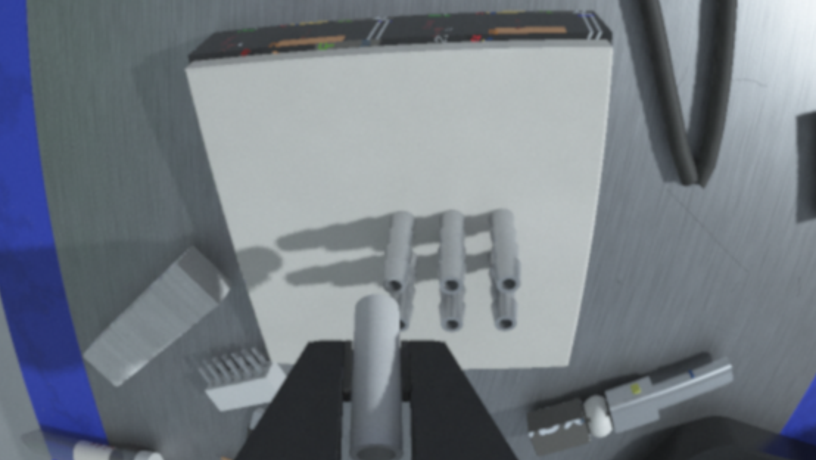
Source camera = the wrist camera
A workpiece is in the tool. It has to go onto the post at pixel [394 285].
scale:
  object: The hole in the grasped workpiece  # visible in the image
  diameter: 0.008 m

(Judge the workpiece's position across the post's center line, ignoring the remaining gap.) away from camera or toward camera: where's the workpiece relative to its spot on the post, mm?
away from camera, 6 mm
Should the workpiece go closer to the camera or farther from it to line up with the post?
Closer
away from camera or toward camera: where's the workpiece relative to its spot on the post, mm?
away from camera, 6 mm
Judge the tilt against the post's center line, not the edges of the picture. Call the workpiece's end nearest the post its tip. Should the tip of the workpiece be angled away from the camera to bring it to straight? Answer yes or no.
yes
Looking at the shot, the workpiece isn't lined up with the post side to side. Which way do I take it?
Right
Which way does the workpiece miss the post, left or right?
left
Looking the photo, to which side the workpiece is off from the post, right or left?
Left
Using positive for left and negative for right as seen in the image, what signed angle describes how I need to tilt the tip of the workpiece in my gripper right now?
-7°
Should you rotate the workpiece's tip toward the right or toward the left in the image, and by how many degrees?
Toward the right, 7°
